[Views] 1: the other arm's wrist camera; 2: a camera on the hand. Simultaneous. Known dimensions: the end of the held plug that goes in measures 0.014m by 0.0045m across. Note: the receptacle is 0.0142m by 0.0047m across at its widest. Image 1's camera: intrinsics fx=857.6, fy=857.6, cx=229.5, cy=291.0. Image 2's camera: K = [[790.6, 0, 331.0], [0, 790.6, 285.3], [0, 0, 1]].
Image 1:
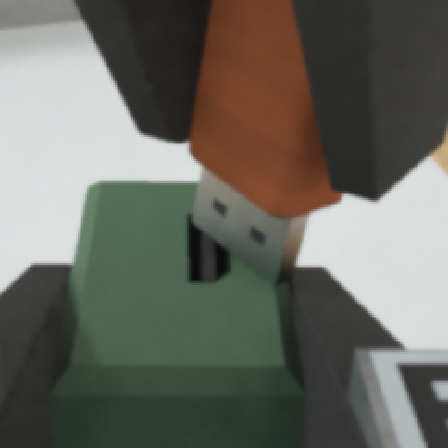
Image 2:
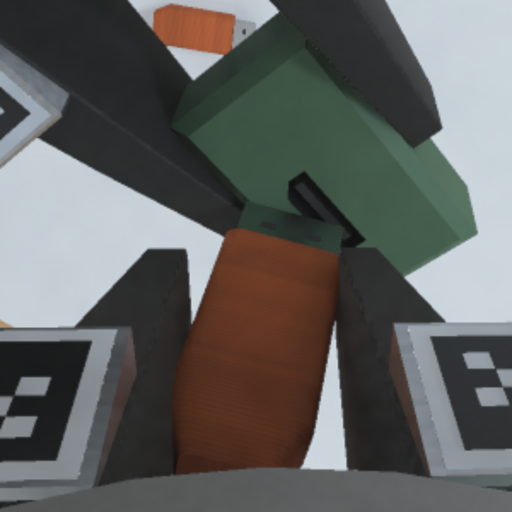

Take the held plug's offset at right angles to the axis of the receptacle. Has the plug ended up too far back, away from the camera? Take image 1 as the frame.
No
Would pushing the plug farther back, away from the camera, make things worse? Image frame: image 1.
No
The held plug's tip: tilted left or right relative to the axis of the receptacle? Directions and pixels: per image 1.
left
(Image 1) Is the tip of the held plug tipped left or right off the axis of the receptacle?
left
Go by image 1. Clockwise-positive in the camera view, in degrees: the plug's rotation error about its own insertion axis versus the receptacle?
-38.4°
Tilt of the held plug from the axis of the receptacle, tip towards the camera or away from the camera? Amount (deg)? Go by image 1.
0.7 deg towards
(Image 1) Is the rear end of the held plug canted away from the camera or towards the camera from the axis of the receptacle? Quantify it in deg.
0.7 deg away
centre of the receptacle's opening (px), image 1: (208, 246)
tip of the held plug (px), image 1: (246, 249)
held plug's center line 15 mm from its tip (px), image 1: (274, 126)
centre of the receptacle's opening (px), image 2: (323, 215)
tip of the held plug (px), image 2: (292, 225)
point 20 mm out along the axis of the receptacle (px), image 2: (317, 302)
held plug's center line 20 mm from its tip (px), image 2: (265, 324)
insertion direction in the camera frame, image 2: [0.02, -0.60, 0.80]
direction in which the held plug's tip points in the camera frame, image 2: [0.13, -0.67, 0.73]
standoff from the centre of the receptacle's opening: 0.8 mm
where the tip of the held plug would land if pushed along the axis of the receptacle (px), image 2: (293, 222)
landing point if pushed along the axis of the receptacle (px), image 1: (245, 255)
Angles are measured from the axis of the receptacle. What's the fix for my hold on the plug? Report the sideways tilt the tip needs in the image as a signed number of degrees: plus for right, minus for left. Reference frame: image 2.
-5.7°
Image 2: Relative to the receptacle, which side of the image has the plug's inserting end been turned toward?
Right
